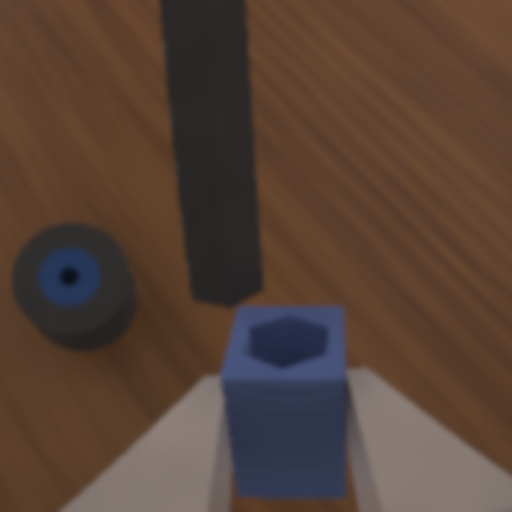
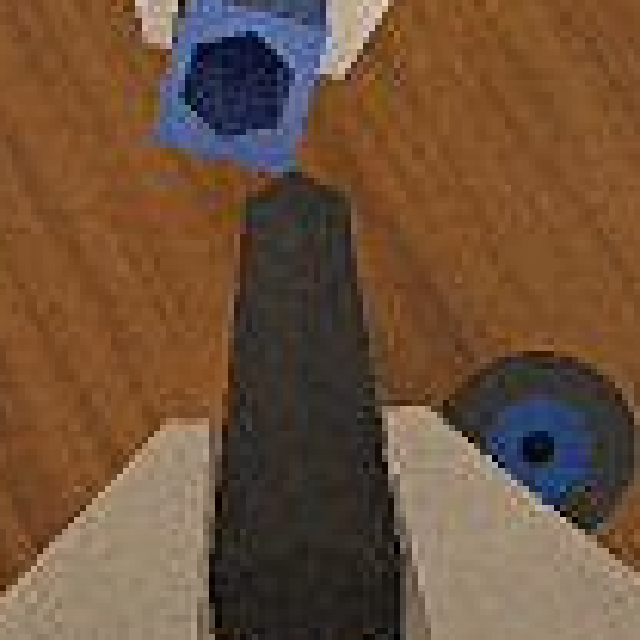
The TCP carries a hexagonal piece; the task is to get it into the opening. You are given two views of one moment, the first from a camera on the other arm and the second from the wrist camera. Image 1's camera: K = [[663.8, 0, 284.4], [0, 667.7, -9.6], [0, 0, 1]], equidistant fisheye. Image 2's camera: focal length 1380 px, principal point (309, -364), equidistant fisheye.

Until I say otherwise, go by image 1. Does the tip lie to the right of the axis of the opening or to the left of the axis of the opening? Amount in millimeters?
left, 10.5 mm
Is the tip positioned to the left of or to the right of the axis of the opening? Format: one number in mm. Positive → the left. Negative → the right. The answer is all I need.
10.5
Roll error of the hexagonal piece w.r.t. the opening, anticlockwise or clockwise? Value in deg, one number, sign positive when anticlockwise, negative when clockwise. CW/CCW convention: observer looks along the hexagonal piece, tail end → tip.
17
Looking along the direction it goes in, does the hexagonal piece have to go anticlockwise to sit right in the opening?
No
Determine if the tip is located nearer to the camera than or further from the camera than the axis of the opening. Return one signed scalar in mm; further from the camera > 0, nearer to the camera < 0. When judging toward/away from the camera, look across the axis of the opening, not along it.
19.8
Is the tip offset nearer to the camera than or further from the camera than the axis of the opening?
further
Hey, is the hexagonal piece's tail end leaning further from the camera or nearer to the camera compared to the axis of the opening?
nearer
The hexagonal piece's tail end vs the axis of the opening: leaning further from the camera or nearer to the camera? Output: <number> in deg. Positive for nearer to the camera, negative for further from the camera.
5
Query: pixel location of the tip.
(225, 286)
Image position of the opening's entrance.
(286, 340)
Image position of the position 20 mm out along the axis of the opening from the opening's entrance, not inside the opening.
(279, 244)
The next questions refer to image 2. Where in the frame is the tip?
(296, 222)
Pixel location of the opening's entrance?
(237, 85)
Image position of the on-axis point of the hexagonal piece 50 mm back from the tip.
(300, 360)
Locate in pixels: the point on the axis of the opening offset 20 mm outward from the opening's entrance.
(231, 132)
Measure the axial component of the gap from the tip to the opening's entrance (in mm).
0.8 mm
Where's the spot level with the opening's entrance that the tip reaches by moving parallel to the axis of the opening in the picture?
(296, 220)
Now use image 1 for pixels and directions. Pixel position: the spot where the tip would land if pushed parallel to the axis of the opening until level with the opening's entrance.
(225, 289)
